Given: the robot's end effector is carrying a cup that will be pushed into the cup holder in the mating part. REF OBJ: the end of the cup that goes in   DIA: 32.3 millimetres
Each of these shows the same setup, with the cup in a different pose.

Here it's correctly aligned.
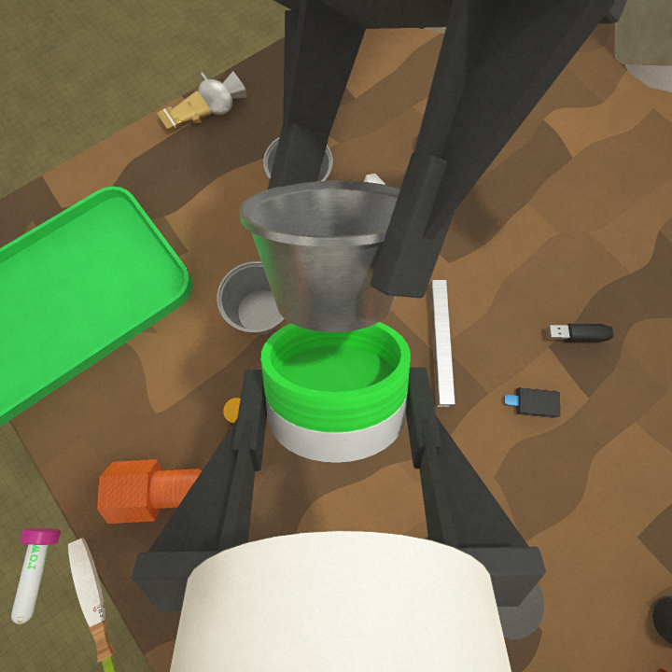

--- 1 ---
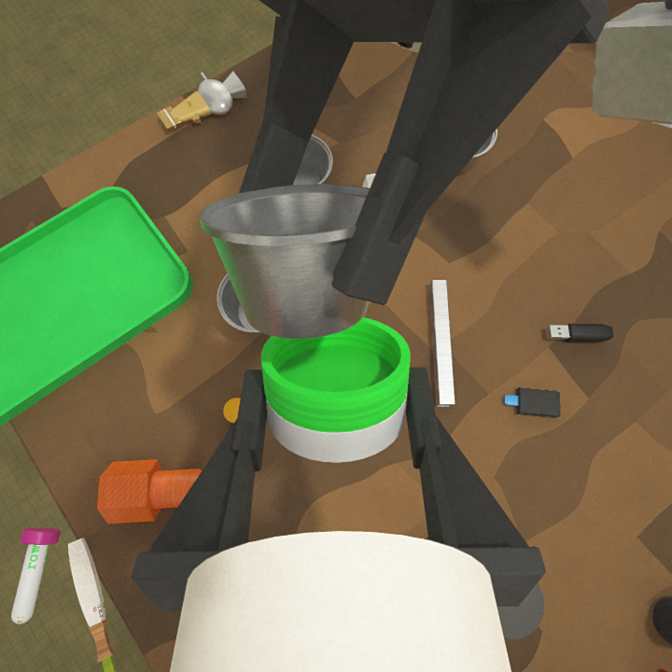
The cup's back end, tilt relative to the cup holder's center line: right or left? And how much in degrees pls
left, 2°

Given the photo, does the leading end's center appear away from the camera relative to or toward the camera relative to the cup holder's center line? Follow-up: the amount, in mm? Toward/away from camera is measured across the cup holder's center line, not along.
toward, 5.8 mm

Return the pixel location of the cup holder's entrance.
(335, 351)

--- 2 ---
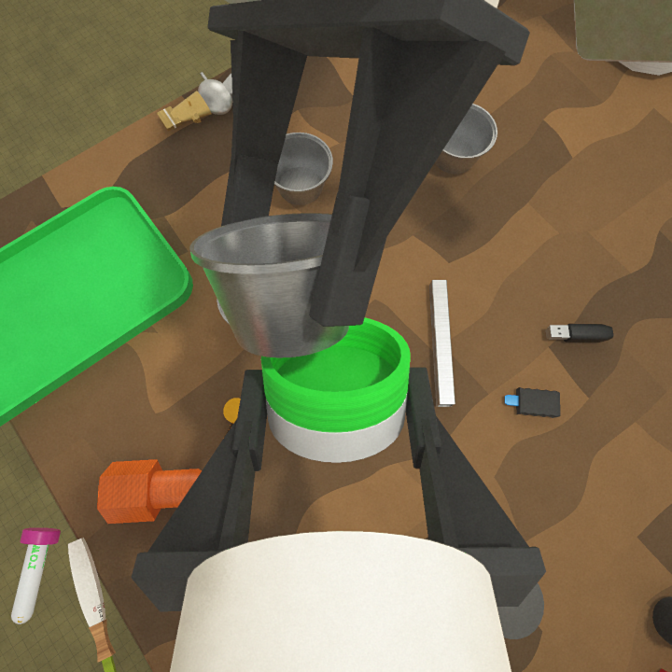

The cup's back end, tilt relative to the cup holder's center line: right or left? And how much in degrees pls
left, 3°

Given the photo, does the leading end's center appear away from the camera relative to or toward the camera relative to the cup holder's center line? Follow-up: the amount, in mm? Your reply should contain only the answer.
toward, 0.5 mm

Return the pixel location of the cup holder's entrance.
(335, 351)

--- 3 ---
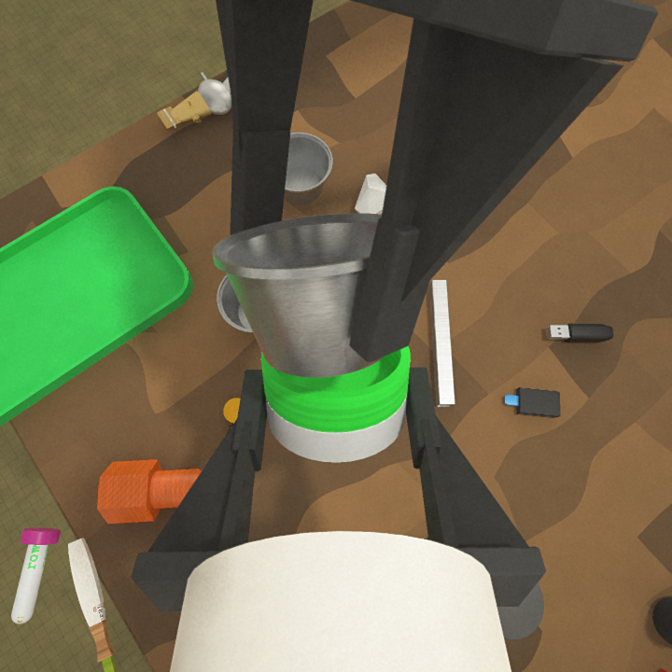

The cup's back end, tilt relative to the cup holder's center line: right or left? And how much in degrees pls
left, 5°

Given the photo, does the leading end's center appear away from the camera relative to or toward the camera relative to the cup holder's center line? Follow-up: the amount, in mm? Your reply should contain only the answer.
toward, 17.8 mm

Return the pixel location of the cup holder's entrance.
(335, 351)

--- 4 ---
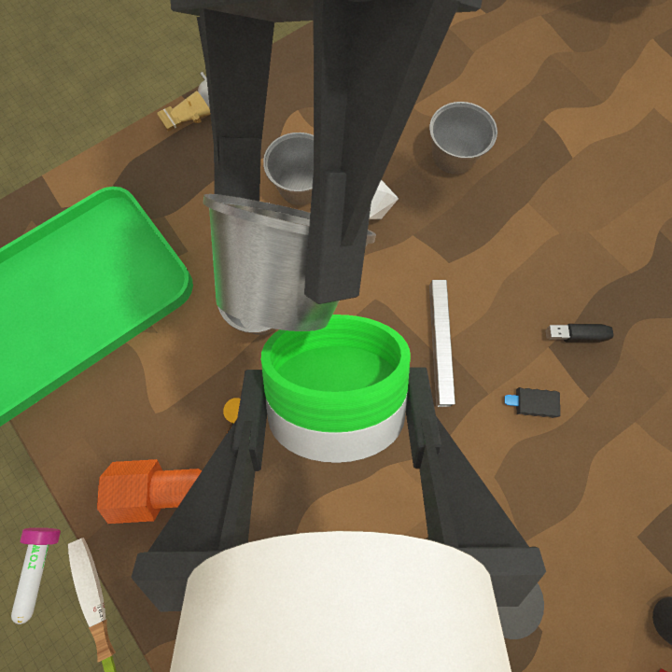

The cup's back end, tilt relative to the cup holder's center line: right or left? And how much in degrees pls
right, 15°

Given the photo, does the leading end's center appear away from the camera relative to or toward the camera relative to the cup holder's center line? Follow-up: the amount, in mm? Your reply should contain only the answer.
away, 2.8 mm

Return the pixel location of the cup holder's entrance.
(335, 351)

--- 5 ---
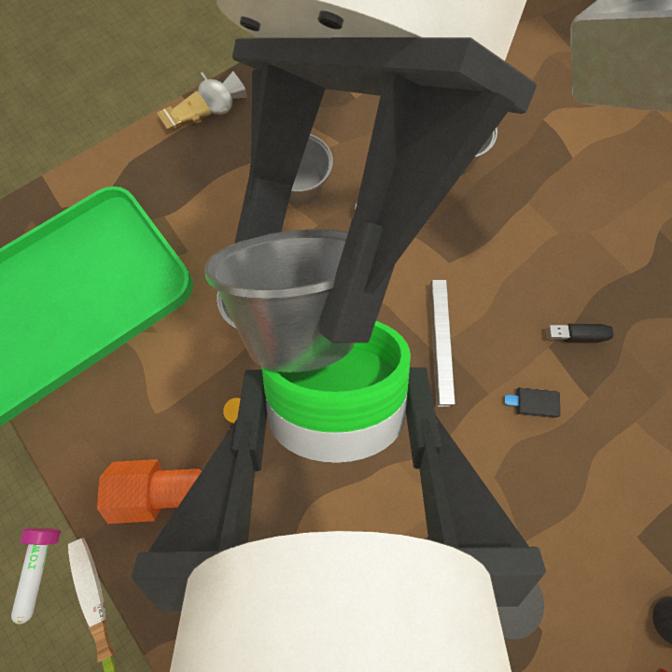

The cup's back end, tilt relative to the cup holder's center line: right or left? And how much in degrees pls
left, 4°

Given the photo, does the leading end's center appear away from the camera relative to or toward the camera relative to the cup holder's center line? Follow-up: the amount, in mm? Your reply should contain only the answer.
away, 3.0 mm

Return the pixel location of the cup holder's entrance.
(335, 351)

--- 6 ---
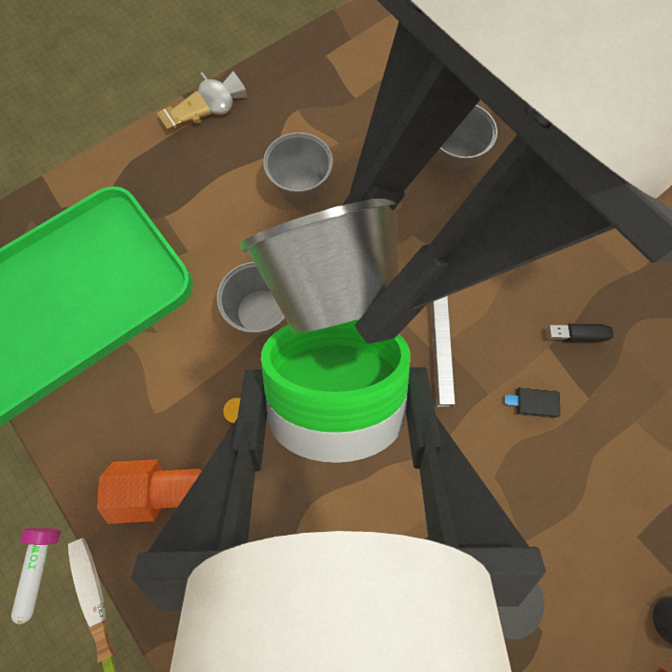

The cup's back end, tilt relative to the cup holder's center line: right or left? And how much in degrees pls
left, 15°

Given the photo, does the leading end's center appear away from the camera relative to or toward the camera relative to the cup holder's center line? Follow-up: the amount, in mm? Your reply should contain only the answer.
away, 2.1 mm

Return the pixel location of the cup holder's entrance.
(335, 351)

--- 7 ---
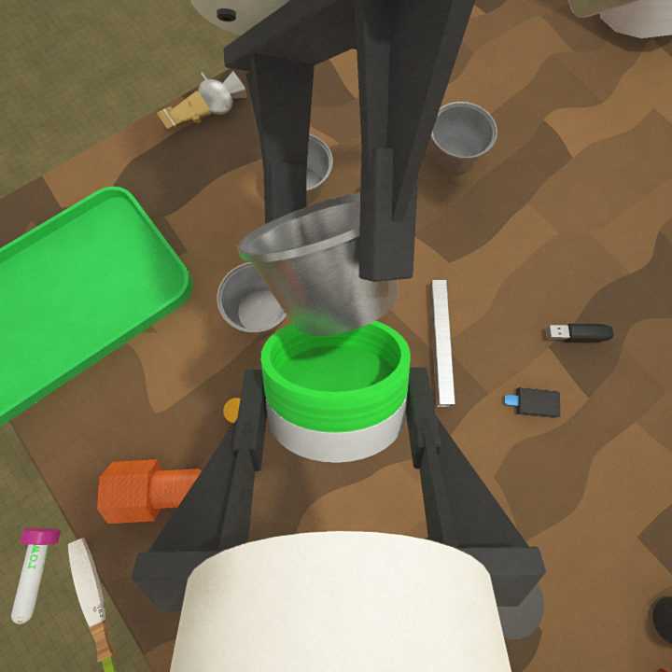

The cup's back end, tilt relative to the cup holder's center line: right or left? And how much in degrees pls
left, 16°

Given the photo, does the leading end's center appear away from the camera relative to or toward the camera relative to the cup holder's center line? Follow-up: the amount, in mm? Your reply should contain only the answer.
away, 7.3 mm

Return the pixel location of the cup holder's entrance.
(335, 351)
